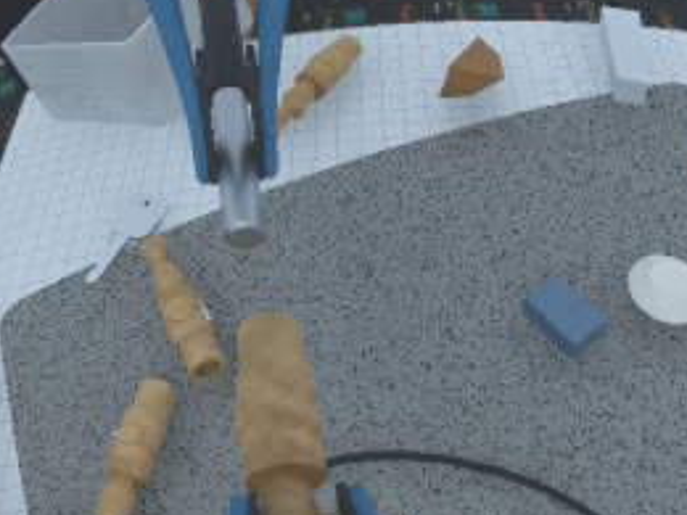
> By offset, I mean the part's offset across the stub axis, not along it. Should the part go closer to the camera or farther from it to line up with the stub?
Closer
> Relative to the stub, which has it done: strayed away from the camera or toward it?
away
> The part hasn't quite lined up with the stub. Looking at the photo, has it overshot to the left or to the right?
It has overshot to the right.
